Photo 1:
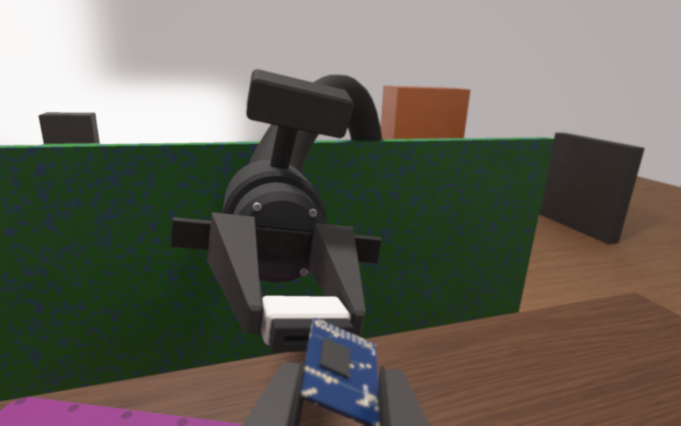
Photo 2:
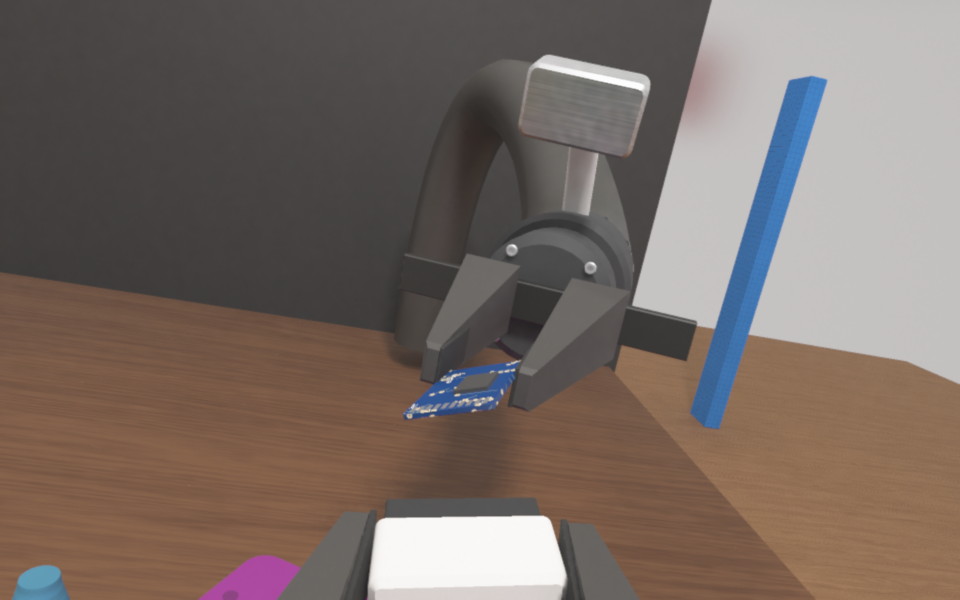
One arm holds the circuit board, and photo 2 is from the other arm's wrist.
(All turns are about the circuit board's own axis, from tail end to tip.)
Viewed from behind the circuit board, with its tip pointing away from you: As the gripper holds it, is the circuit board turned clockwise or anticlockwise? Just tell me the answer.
Clockwise
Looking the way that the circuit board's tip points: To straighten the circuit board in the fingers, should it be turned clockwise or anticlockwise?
Anticlockwise
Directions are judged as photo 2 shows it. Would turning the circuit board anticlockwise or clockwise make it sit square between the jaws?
Clockwise
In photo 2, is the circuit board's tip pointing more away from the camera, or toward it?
Toward
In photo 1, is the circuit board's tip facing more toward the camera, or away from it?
Away
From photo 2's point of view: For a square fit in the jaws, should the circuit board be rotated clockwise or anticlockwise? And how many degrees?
Clockwise, 23.6°
